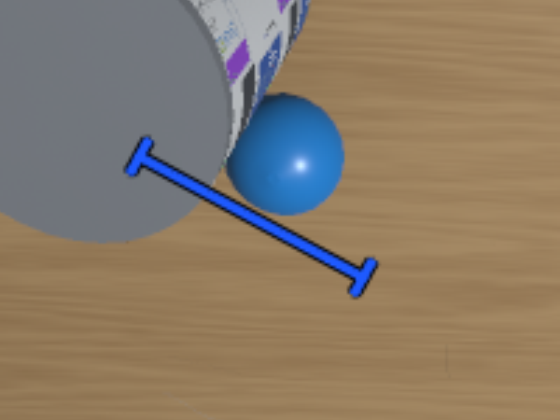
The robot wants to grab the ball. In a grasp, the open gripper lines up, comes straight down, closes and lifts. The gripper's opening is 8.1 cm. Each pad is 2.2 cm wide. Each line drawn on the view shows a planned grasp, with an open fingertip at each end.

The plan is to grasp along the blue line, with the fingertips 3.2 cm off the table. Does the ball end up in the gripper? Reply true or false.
false
